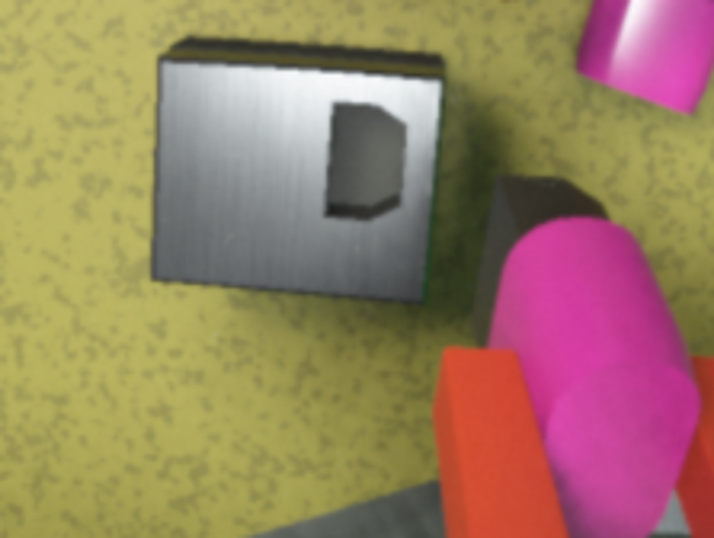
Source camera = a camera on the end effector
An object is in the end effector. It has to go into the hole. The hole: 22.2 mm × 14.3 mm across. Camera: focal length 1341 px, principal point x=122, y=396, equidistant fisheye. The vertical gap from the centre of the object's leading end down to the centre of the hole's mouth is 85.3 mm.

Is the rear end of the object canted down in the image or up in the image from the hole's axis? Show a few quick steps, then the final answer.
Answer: Leading end at x=537, y=252
30 mm back along its center line: x=592, y=411
If it were straight, that would be at x=567, y=322
The difference has a component of 93.6 px down in the image
At about 9.23 px/mm, that's 93.6 / 9.23 = 10.1 mm
Its rear end leans asin(10.1 / 30) = 20° that way, so its leading end points up in the image
=> Down
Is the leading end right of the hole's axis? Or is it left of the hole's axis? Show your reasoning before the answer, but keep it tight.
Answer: Leading end at x=537, y=252, hole at x=366, y=162
Gap along the axis ≈ 85.3 mm
Pushed straight in, it lands at x=488, y=142
Its miss has a component of 121.1 px right
Scale that way ≈ 5.39 px/mm
Offset = 121.1 / 5.39 = 22.5 mm
=> Right
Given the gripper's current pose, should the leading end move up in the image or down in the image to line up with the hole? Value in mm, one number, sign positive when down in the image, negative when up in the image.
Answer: +5.0
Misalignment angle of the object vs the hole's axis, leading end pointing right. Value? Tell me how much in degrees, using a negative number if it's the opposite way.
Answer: -8
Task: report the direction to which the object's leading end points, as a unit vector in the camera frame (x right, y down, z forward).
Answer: [0.04, -0.64, 0.77]
